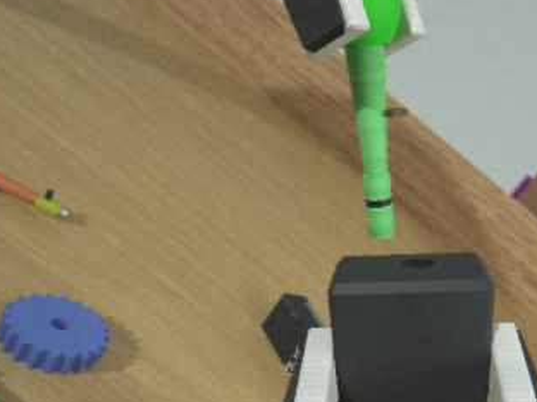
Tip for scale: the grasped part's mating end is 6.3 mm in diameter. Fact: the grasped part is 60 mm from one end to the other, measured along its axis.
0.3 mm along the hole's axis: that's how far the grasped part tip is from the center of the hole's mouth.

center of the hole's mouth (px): [418, 262]
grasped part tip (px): [381, 234]
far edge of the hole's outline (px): [417, 256]
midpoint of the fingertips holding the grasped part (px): [369, 46]
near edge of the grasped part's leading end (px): [381, 239]
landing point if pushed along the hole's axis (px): [381, 236]
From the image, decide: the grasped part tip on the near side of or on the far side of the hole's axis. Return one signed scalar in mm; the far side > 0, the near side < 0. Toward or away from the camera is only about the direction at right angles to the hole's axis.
20.5
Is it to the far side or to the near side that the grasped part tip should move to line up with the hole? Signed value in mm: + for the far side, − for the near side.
-20.5
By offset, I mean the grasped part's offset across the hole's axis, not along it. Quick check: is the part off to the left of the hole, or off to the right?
It's off to the left.
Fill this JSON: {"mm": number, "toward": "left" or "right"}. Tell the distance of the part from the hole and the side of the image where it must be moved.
{"mm": 8.2, "toward": "right"}
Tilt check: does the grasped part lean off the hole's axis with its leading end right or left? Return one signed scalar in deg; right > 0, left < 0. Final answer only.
2
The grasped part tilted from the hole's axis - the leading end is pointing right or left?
right
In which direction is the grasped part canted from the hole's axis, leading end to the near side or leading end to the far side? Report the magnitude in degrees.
far side, 3°
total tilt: 4°
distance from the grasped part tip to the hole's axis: 22.1 mm
